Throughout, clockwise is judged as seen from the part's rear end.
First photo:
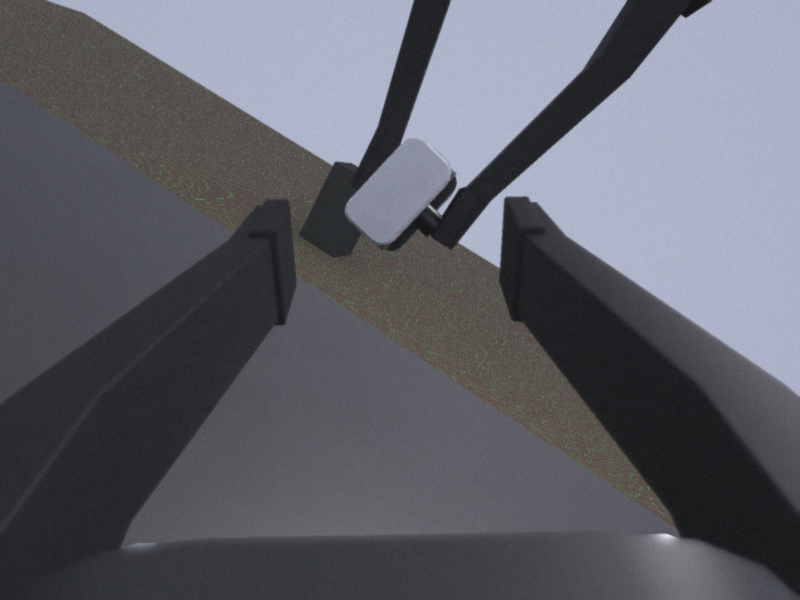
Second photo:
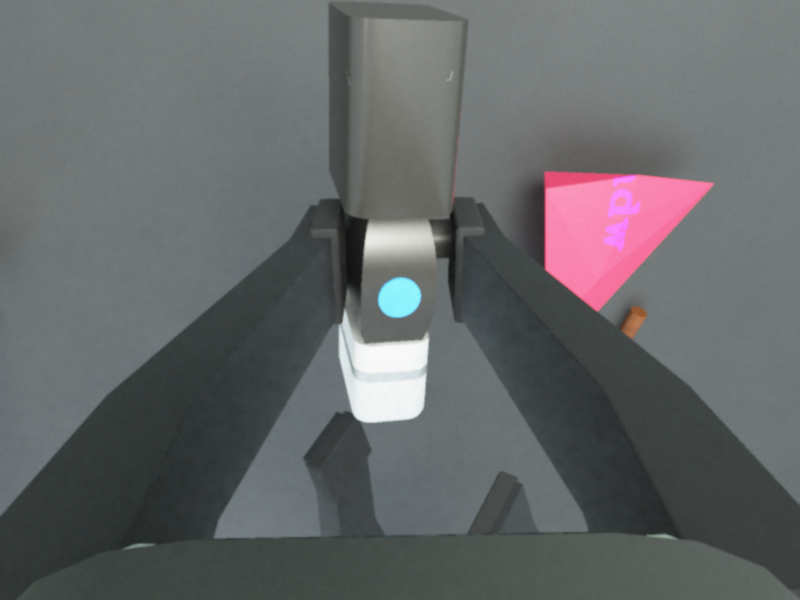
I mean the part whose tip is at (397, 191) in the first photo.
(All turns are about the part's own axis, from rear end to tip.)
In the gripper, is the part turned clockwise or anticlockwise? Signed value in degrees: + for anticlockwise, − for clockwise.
11
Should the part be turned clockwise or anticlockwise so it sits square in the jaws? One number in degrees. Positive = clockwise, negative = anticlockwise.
11
